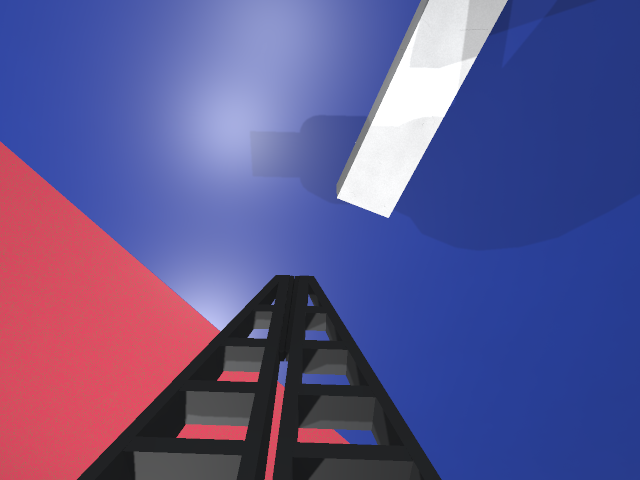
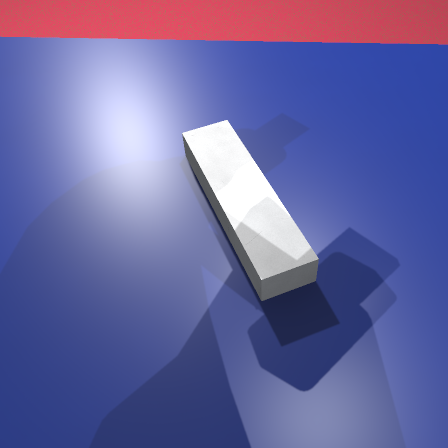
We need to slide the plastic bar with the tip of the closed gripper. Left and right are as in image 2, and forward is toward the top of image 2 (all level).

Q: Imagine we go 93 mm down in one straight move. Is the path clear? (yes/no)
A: yes
